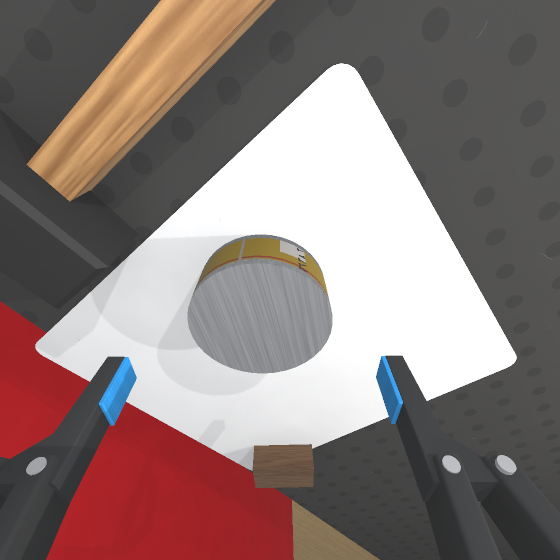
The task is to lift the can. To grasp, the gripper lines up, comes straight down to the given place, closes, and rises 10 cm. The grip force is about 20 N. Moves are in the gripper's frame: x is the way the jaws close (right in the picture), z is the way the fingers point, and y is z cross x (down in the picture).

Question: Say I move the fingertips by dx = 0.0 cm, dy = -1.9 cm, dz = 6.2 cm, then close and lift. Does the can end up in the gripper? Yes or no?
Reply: No
